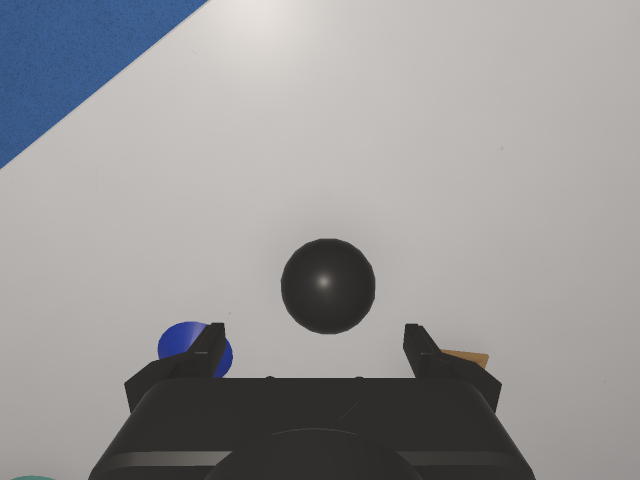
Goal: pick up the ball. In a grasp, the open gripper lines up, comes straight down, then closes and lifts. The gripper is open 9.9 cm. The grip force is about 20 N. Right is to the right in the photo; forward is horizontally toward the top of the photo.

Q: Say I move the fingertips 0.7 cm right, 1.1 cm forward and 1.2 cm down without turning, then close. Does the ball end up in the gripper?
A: No.

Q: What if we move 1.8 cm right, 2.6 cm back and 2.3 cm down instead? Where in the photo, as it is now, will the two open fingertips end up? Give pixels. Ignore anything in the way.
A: [267, 348] and [417, 348]

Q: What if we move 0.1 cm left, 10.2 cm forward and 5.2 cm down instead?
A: [233, 143] and [393, 145]
